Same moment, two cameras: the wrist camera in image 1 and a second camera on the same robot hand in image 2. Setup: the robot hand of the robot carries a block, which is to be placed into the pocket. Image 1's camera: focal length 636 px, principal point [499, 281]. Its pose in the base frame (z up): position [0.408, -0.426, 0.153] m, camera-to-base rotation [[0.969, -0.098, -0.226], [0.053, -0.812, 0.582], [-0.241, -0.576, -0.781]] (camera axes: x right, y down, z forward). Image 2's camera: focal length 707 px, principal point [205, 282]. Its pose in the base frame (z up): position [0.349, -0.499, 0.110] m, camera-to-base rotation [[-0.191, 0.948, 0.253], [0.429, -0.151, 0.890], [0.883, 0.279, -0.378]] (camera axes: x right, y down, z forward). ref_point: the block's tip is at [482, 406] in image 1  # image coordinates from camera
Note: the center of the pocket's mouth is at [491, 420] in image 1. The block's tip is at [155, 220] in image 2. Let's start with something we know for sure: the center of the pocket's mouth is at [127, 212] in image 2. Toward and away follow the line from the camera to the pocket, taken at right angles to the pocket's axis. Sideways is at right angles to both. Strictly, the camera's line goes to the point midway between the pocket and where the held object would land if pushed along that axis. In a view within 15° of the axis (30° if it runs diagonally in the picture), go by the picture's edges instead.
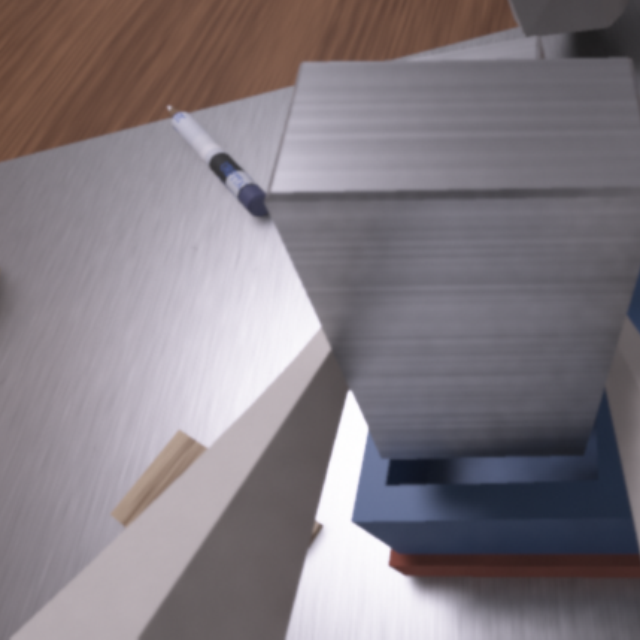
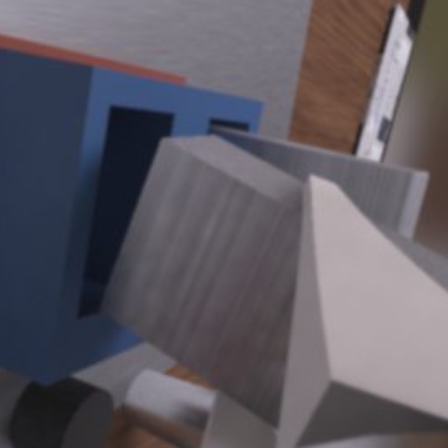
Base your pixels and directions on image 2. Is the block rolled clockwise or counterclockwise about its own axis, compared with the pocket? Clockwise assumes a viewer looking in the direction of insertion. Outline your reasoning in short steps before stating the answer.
Across its tip, its midline runs from [126, 294] to [186, 138]
Matched to the pocket, that would run from [123, 295] to [189, 138]
So it's rolled about 4° counterclockwise
Answer: counterclockwise
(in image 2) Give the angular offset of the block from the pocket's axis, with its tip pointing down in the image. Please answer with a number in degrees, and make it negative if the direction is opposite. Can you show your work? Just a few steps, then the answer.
Tip at [155, 220]
30 mm back along its center line: [279, 294]
If it were straight, that would be at [292, 259]
The difference has a component of 37.6 px down in the image
At about 5.32 px/mm, that's 37.6 / 5.32 = 7.1 mm
Its rear end leans asin(7.1 / 30) = 14° that way, so its tip points up in the image
Answer: -14
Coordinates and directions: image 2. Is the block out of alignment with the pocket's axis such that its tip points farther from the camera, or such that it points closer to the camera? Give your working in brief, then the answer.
If it were straight, the block would be seen about 62° from end-on
It's seen about 65° from end-on
Its rear end leans 65 - 62 = 3° farther from the camera, so its tip points closer to the camera
Answer: closer
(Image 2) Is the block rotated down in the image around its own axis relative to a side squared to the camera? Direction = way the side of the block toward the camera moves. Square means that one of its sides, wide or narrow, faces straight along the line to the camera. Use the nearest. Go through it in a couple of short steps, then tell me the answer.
Across its tip, its midline runs from [126, 294] to [186, 138]
Square to the camera, that would run from [110, 295] to [200, 143]
So it's rolled about 22° down in the image
Answer: yes
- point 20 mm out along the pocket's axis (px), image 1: [463, 374]
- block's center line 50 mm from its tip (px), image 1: [472, 247]
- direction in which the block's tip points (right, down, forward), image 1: [0.00, 0.57, 0.82]
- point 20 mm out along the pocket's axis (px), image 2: [213, 237]
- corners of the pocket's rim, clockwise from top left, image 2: [109, 104], [175, 113], [142, 297], [76, 319]
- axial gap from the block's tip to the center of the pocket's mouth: 6.6 mm
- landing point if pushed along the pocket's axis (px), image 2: [127, 212]
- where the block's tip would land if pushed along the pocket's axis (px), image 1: [491, 420]
